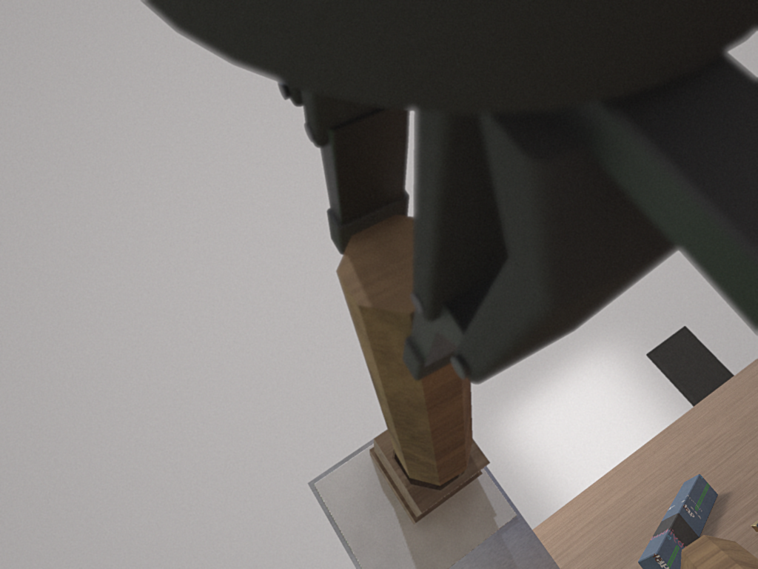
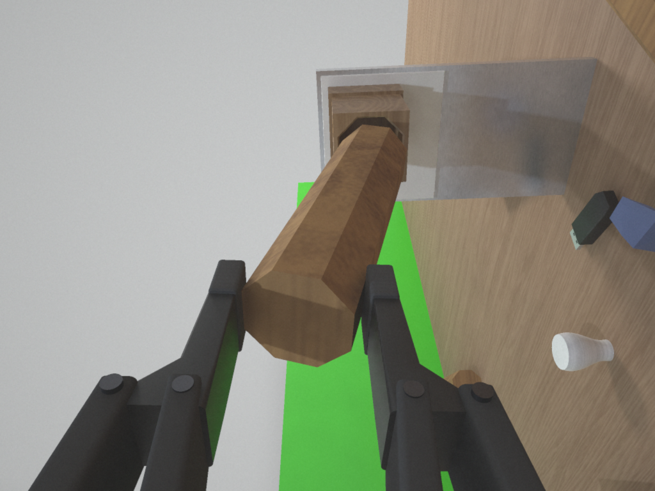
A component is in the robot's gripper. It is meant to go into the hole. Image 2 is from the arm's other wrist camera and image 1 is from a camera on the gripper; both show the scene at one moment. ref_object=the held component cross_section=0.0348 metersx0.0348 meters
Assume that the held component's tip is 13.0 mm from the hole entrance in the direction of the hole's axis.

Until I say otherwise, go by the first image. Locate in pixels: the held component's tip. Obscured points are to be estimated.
(433, 446)

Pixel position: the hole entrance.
(431, 450)

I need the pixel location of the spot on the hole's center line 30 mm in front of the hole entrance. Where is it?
(437, 439)

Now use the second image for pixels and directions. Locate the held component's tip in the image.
(373, 157)

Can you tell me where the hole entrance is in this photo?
(370, 149)

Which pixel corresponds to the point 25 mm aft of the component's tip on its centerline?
(364, 175)

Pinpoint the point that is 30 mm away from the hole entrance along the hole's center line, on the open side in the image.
(376, 169)

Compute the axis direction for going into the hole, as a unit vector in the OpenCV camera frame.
[-0.01, -0.52, 0.86]

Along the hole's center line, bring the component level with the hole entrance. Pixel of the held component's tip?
(370, 149)

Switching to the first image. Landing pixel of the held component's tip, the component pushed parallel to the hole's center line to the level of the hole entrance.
(431, 450)

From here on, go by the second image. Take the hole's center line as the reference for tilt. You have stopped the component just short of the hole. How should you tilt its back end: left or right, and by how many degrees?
Right, 15°

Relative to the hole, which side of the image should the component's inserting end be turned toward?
Left

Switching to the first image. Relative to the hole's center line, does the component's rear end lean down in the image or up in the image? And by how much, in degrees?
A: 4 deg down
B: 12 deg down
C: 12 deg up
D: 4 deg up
C
